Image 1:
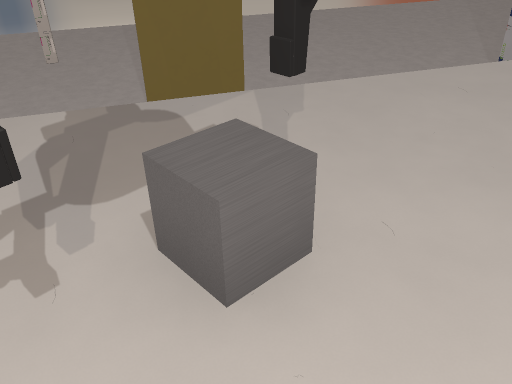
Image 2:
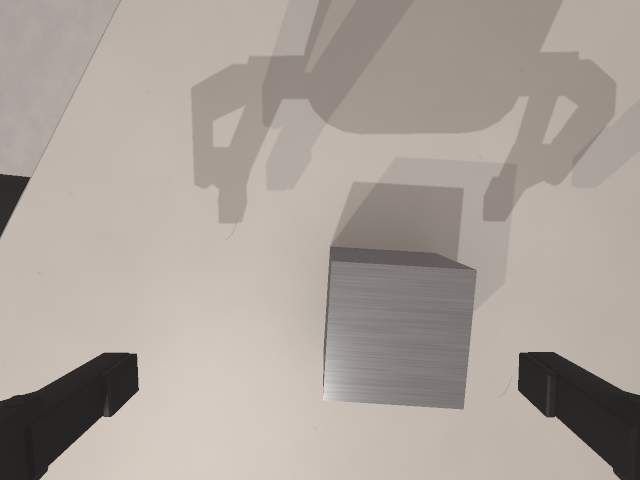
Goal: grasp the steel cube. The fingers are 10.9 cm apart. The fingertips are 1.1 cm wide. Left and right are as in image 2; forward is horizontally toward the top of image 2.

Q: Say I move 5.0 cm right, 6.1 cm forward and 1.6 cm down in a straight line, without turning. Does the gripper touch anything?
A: No.
